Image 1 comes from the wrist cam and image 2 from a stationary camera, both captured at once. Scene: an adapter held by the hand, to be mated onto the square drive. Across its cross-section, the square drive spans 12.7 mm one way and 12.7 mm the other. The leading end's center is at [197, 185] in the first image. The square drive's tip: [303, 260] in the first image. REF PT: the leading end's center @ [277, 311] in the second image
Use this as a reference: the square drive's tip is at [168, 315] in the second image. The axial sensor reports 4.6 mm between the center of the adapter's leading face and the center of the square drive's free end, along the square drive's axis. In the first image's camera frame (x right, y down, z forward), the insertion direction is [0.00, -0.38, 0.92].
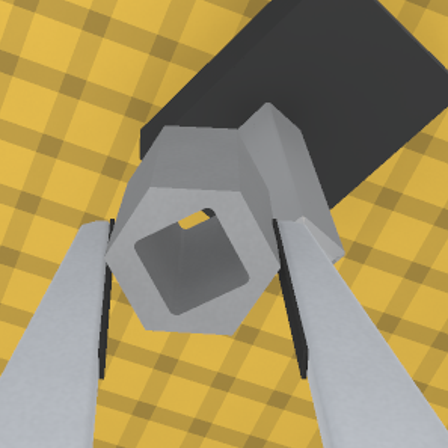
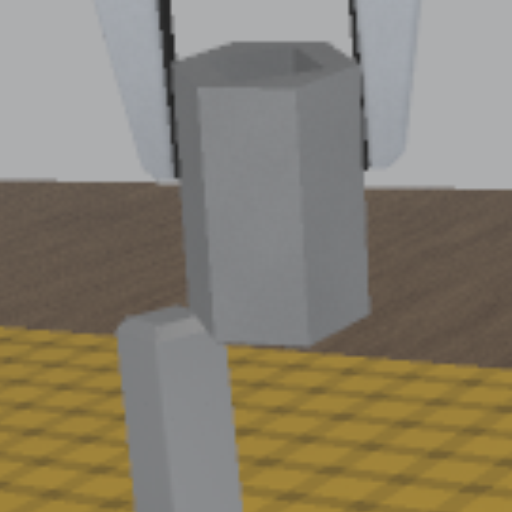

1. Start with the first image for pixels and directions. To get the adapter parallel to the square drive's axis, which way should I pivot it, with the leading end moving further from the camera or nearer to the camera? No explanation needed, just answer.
nearer

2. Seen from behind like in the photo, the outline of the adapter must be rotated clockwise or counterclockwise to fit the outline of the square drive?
counterclockwise

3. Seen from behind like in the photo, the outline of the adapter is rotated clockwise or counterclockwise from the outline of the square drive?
clockwise

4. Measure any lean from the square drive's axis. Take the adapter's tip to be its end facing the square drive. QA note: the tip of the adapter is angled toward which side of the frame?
Right

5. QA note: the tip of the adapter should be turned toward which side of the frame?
Left

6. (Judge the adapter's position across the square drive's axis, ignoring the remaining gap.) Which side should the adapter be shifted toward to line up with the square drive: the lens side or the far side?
the far side

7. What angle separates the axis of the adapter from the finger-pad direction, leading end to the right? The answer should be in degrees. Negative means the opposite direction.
3.9
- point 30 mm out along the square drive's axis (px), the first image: [330, 355]
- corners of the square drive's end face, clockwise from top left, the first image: [265, 261], [304, 227], [340, 258], [302, 292]
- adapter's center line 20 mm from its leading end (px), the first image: [194, 223]
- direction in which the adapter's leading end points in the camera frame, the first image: [0.07, -0.23, 0.97]
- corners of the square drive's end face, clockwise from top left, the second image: [121, 317], [178, 303], [215, 312], [157, 327]
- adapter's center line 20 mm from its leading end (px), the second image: [270, 178]
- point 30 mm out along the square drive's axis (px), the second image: [148, 123]
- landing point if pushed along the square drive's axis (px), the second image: [281, 343]
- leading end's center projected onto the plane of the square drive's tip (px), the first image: [196, 174]

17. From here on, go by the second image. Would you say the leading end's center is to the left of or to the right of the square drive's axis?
right

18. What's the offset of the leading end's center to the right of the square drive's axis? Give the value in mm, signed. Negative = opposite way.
16.1

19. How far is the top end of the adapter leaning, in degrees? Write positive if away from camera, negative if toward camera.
-10.1°

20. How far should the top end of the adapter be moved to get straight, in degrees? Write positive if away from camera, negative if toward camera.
+10.1°
